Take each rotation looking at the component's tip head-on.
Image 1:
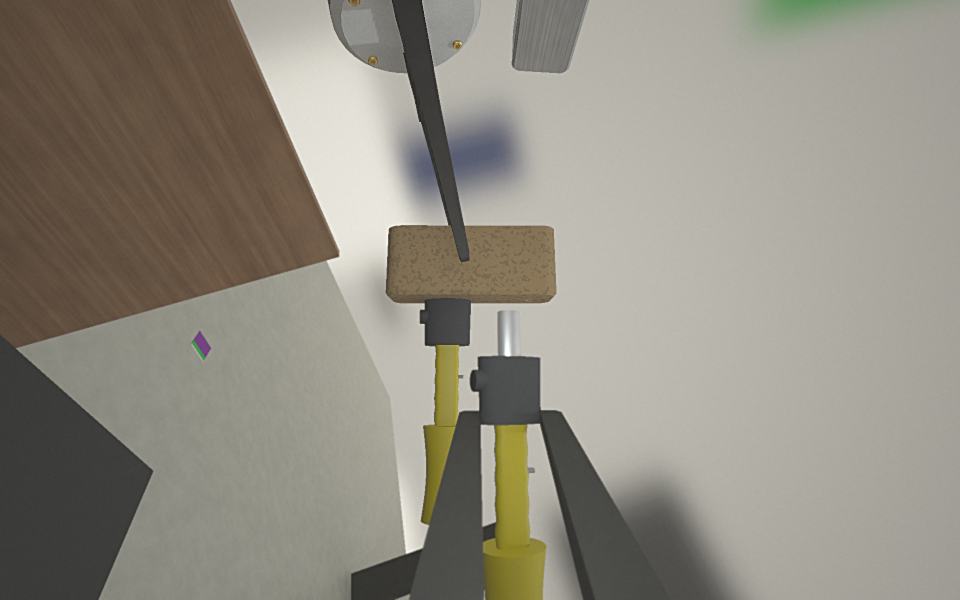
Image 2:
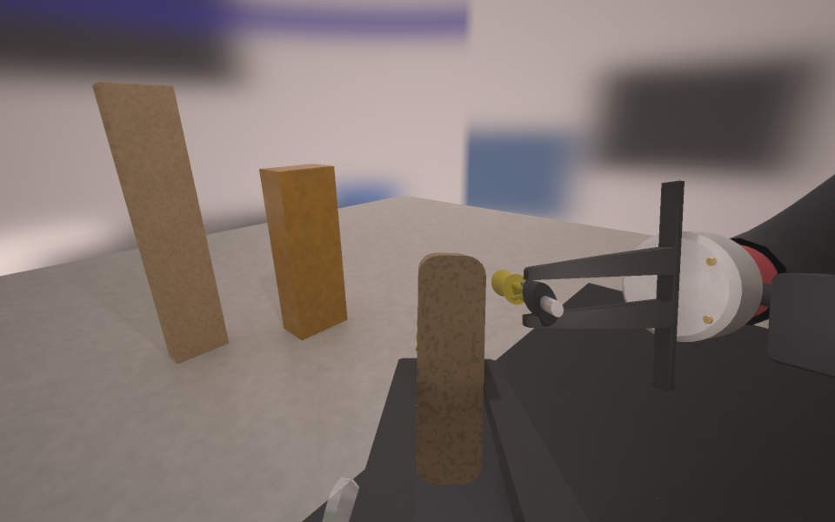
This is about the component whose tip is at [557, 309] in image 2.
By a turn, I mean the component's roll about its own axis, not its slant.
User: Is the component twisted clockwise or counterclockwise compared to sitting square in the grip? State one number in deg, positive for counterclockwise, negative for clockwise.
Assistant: 19
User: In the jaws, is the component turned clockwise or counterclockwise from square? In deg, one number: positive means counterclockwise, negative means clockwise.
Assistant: 19
